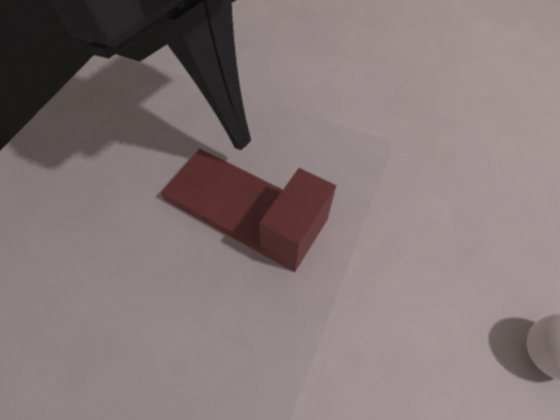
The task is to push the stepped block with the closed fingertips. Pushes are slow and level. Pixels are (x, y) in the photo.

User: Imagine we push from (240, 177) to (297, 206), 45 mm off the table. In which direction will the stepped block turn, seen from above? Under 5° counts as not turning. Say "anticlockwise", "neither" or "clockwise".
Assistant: neither
